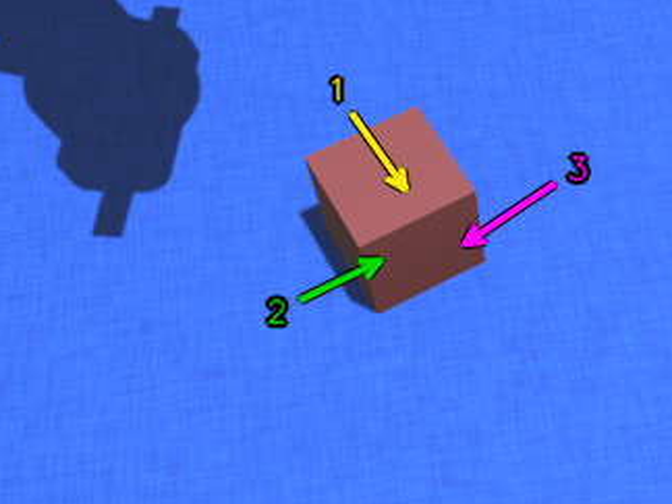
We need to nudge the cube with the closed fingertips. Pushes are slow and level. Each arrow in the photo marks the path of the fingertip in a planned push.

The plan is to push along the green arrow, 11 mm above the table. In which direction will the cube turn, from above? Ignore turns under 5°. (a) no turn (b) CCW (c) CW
b
